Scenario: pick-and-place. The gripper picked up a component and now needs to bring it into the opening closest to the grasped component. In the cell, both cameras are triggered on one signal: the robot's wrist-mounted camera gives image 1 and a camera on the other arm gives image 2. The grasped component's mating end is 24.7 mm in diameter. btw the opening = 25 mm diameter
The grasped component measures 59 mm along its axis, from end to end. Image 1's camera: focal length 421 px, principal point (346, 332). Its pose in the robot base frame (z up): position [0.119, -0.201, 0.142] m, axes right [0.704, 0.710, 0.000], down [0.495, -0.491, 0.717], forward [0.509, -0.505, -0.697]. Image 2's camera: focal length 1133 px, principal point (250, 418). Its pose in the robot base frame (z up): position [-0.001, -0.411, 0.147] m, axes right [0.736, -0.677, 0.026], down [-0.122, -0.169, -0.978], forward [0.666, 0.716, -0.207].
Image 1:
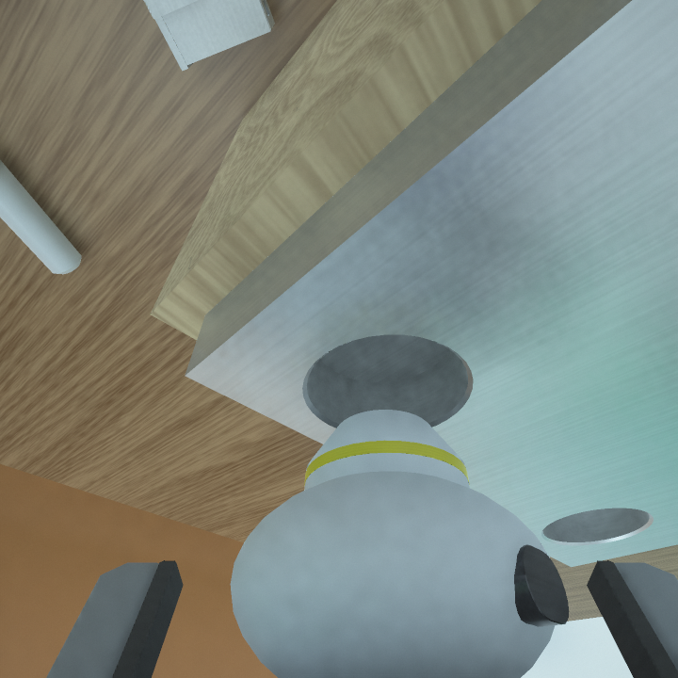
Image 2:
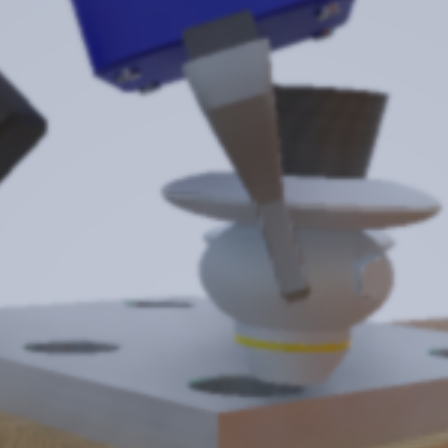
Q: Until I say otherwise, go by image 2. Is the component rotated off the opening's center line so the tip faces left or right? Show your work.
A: Tip at (289, 377)
50 mm back along its center line: (304, 137)
If it were straight, that would be at (297, 137)
The difference has a component of 7.0 px right
At about 4.88 px/mm, that's 7.0 / 4.88 = 1.4 mm
Its back end leans asin(1.4 / 50) = 2° that way, so its tip points left
=> Left

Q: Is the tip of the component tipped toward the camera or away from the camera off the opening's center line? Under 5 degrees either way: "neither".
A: neither

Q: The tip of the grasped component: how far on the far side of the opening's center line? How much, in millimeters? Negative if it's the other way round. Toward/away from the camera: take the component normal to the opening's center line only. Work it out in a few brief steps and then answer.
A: Image 2: tip at (289, 377), opening at (247, 385)
Image 1: tip at (383, 435), opening at (386, 393)
Let g be the gap along the axis, d the offset away from image 2's camera, and s the offset to the right in image 2
s ≈ 9.1 mm
In image 2 it looks 2.0 mm out along the axis: 0.98 g + 0.18 d = 2.0
In image 1 it looks -1.2 mm across the axis (right is positive): 1.0 d - 0.1 s = -1.2
Solving: g = 2.1 mm, d = -0.3 mm
=> -0.3
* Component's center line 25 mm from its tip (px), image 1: (391, 612)
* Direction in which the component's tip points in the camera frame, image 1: [0.02, -0.74, 0.68]
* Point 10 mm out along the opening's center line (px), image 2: (248, 339)
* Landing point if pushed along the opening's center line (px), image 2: (289, 386)
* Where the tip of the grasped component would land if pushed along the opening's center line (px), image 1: (382, 424)
